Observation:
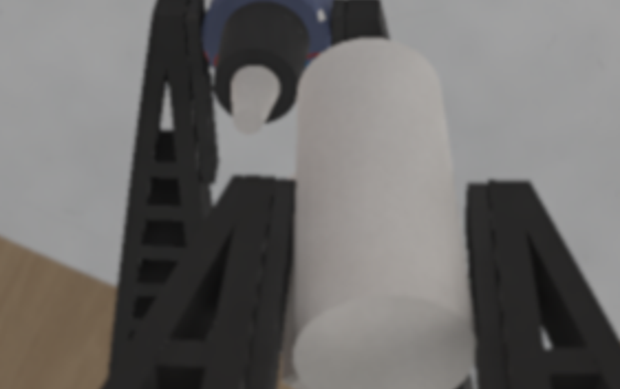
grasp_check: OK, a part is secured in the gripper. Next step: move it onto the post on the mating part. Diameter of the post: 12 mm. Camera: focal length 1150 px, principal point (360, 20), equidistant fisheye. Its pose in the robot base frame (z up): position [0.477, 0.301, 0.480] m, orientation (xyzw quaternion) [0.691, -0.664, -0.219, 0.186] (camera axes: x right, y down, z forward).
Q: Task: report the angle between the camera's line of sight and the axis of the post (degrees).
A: 31 degrees
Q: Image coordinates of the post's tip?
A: (248, 121)
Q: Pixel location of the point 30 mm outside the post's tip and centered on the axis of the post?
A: (214, 279)
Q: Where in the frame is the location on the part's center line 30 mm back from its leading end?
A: (381, 290)
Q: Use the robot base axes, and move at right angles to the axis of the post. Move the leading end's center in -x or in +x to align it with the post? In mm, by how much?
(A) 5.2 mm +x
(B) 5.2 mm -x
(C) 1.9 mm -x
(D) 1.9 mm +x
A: B
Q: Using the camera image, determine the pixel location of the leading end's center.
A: (369, 96)
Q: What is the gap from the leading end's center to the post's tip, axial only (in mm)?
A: 2.0 mm
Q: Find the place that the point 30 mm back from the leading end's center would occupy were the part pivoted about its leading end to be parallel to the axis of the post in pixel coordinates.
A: (362, 256)
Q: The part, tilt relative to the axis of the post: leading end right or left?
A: Left
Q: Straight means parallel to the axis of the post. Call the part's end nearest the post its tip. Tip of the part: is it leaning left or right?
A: Left.
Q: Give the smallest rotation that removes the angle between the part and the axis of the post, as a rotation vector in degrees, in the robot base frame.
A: [-3, 8, 1]
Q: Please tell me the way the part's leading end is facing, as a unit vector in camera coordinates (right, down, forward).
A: [-0.03, -0.56, 0.83]
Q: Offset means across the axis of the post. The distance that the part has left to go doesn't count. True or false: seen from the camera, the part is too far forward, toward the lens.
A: True
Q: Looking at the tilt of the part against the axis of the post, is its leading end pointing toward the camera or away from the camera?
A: Toward
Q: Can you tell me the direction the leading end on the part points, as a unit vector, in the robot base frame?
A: [0.01, 0.09, -1.00]
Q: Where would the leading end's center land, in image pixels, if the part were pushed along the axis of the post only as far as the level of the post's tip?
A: (369, 87)
